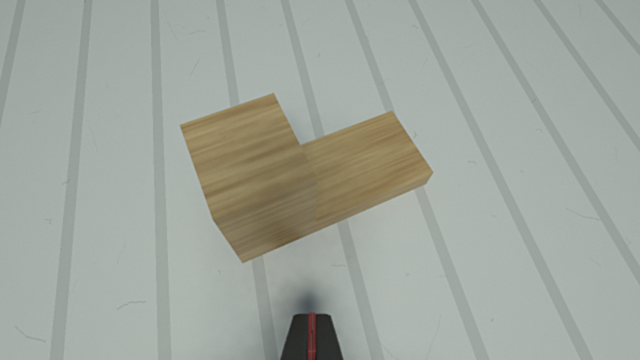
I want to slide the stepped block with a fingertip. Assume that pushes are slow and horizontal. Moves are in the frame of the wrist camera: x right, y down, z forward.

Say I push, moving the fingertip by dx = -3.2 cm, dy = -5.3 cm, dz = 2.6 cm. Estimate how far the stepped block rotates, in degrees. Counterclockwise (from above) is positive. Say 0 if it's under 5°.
-17

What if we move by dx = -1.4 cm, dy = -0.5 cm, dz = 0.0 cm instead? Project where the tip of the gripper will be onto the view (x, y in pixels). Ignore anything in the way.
[280, 308]

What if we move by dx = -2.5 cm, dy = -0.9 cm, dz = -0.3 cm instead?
[250, 301]

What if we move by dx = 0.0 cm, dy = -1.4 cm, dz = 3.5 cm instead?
[313, 267]

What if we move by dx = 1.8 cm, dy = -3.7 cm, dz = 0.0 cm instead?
[355, 233]

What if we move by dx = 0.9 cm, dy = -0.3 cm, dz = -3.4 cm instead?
[335, 347]

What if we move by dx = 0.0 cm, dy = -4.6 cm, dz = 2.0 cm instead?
[312, 207]

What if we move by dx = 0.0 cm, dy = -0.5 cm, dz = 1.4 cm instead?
[313, 296]
